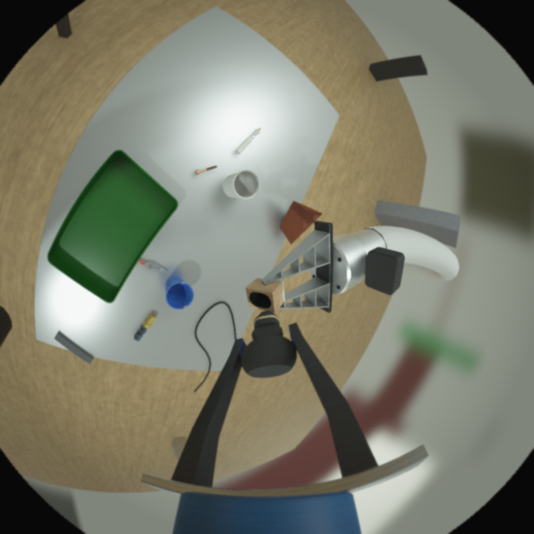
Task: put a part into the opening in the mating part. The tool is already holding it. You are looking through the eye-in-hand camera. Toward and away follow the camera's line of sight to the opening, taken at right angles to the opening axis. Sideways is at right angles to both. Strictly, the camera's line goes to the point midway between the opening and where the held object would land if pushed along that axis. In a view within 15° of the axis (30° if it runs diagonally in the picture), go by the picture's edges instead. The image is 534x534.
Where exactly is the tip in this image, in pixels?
(266, 314)
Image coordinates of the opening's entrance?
(259, 300)
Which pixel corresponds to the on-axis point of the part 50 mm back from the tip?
(268, 355)
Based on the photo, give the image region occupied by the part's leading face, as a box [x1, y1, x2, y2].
[259, 310, 272, 318]
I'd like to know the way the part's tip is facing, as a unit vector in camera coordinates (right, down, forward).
[-0.04, -0.39, 0.92]
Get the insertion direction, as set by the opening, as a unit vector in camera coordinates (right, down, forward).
[0.47, -0.39, 0.79]
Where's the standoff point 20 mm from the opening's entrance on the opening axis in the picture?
(248, 312)
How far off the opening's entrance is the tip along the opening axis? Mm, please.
5 mm
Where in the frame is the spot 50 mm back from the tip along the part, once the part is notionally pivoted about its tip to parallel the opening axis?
(234, 350)
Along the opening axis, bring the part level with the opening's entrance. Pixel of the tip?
(268, 311)
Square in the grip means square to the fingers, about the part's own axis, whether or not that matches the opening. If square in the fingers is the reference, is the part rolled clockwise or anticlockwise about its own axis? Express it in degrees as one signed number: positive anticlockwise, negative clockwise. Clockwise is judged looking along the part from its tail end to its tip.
-8
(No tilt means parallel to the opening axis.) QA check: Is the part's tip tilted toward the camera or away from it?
The tip is tilted 20° away from the camera.
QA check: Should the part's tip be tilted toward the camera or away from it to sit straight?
The tip should be tilted 20° toward the camera.
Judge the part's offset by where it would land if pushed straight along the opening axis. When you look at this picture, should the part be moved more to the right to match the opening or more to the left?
left
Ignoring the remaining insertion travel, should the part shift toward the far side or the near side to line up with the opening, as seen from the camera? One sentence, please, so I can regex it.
It should shift toward the near side.
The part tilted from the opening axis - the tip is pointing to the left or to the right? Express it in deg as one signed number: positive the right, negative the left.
-23
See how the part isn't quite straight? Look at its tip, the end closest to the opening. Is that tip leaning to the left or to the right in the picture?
Left
